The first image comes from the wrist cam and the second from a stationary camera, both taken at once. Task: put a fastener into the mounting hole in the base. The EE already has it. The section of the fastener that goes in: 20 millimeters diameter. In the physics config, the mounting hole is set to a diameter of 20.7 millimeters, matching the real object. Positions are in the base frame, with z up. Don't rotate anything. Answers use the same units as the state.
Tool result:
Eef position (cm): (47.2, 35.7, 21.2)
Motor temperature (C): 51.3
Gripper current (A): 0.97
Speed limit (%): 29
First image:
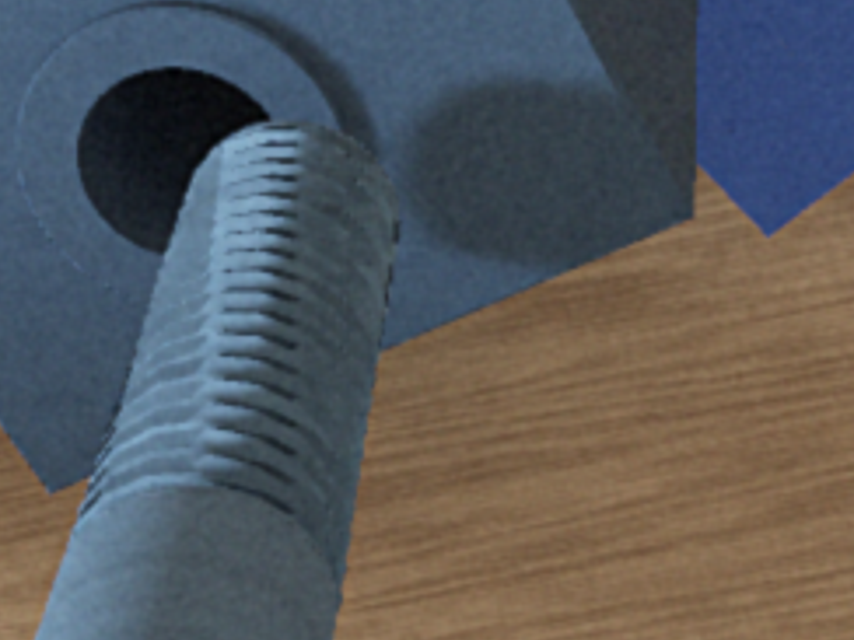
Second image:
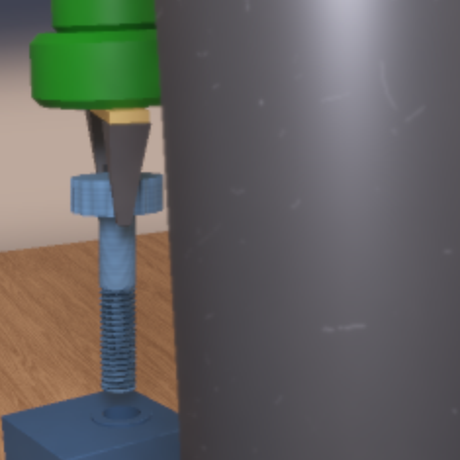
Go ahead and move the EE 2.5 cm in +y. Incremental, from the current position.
(0.0, 2.5, 0.0)
